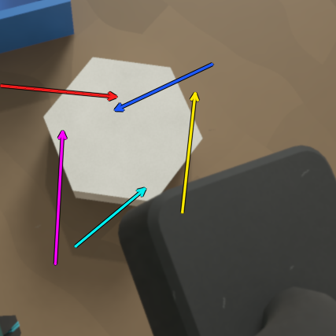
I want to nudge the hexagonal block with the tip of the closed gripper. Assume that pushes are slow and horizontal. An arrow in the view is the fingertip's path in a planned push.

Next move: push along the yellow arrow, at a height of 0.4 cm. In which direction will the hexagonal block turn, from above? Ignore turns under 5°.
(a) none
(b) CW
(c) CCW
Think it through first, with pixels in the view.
The push goes from (182, 212) to (195, 93).
In the view, it goes mostly up.
The center of mass is at (121, 134). Projected to the push's height, it's at (120, 139).
The push's line passes right of the center of mass.
Pushing up, right of the center of mass, turns it counterclockwise.
Answer: c
